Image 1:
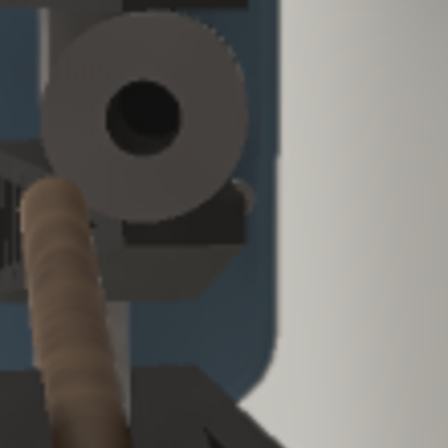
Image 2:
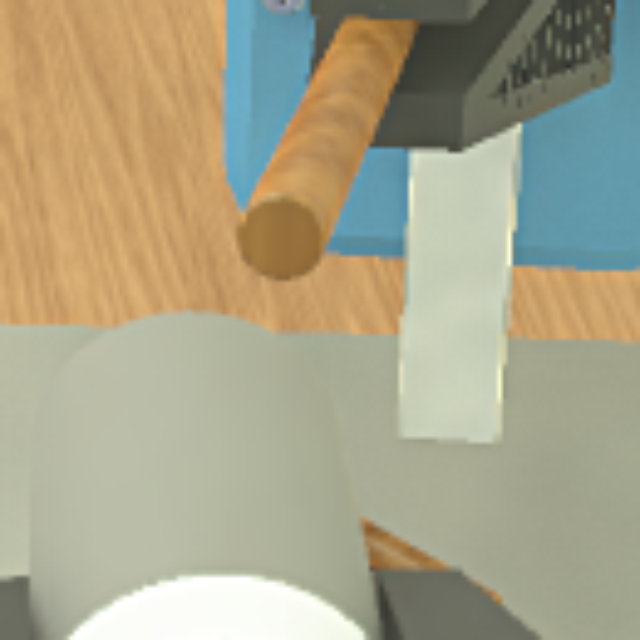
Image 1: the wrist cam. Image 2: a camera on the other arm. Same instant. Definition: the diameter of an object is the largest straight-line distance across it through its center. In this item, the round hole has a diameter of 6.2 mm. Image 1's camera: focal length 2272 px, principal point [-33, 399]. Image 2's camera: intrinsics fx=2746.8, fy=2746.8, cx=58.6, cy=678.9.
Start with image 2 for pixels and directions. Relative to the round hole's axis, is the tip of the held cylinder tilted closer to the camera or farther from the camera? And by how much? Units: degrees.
closer, 9°
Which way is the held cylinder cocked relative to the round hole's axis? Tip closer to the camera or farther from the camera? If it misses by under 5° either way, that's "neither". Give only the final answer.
closer
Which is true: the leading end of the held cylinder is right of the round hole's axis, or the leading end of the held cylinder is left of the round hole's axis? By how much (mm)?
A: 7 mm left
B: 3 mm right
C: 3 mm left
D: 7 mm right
D
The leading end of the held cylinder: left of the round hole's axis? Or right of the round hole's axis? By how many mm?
right, 7 mm
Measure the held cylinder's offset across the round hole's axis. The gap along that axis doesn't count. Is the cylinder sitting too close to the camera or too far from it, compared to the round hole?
Too close
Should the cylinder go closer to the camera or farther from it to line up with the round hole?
Farther
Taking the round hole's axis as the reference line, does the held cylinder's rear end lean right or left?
right
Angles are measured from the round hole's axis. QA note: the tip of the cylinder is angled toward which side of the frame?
Left
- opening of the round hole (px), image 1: [143, 118]
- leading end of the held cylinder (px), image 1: [52, 208]
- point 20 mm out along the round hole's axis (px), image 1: [132, 134]
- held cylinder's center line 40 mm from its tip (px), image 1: [84, 417]
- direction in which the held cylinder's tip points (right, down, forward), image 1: [-0.01, -0.39, 0.92]
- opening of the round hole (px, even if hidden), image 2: [185, 452]
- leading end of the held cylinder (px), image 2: [281, 237]
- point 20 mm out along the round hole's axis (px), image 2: [169, 290]
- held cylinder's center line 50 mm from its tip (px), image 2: [379, 28]
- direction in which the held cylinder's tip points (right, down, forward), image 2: [-0.21, 0.44, -0.87]
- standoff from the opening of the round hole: 13 mm
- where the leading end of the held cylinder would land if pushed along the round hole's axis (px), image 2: [300, 343]
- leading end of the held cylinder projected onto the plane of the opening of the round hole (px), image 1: [65, 192]
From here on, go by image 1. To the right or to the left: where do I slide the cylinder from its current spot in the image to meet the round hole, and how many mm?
To the right, 6 mm
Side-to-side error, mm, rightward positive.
-6 mm
